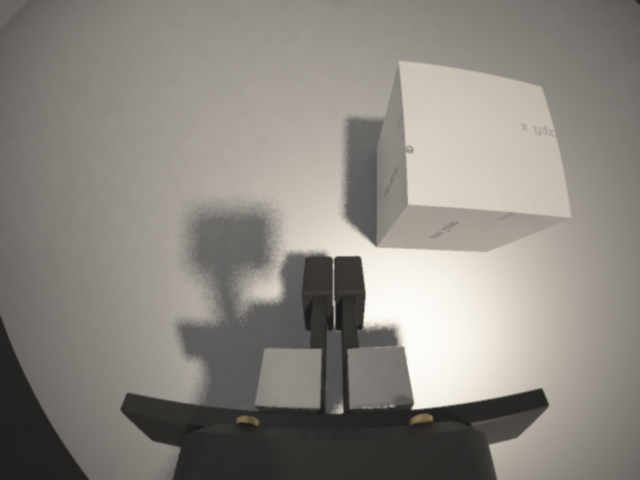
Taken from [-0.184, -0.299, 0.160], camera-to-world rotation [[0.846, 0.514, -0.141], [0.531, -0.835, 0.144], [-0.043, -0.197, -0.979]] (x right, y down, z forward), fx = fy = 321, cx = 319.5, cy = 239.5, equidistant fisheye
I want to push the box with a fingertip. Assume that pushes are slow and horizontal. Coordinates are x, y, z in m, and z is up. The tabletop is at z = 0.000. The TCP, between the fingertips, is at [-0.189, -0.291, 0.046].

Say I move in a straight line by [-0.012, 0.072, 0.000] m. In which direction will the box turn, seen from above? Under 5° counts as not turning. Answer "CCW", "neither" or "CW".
CW
